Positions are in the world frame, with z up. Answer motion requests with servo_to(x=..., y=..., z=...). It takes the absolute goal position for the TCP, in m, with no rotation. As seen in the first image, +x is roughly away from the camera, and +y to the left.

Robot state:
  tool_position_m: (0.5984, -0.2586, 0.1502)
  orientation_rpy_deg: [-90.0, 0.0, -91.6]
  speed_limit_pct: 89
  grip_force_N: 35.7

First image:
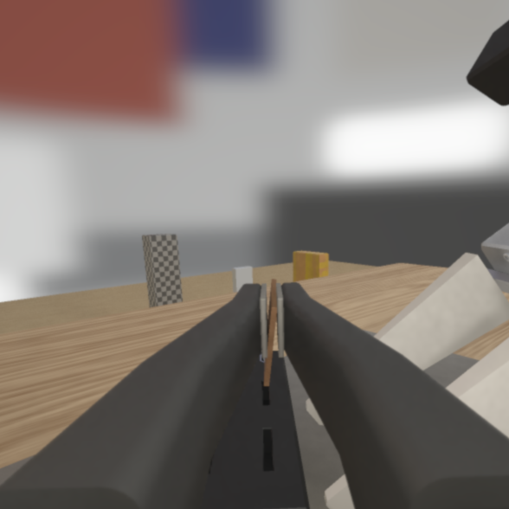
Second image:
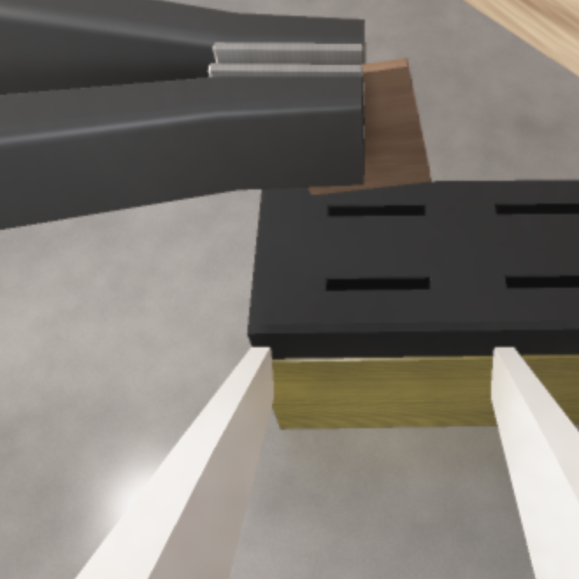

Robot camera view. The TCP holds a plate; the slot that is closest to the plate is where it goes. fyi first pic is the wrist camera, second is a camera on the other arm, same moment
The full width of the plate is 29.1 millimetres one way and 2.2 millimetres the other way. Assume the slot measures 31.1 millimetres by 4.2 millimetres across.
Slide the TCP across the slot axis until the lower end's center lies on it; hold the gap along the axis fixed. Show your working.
Now at (0.5984, -0.2586, 0.1502)
Move by (0.0019, 0.0007, 0.0000)
x: 0.5984 + 0.0019 = 0.6003
y: -0.2586 + 0.0007 = -0.2579
z: 0.1502 + 0.0000 = 0.1502
Final answer: servo_to(x=0.6003, y=-0.2579, z=0.1502)
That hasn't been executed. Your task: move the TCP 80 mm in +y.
servo_to(x=0.5984, y=-0.1786, z=0.1502)
